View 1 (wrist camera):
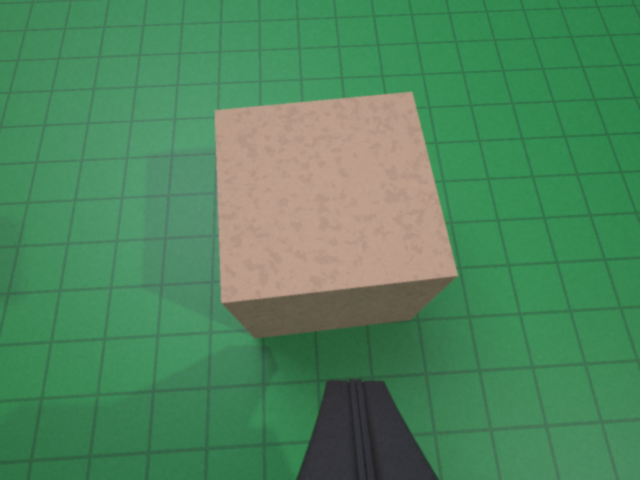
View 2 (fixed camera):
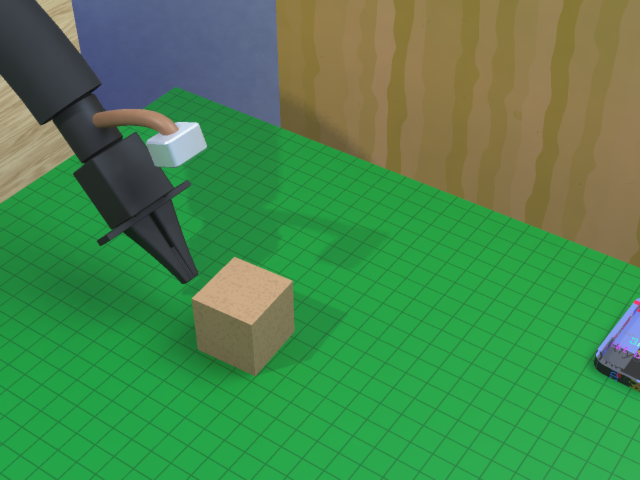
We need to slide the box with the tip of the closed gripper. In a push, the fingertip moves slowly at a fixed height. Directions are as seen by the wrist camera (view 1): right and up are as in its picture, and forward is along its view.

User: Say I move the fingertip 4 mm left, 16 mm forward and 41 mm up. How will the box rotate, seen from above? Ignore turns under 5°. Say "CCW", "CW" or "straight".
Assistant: straight
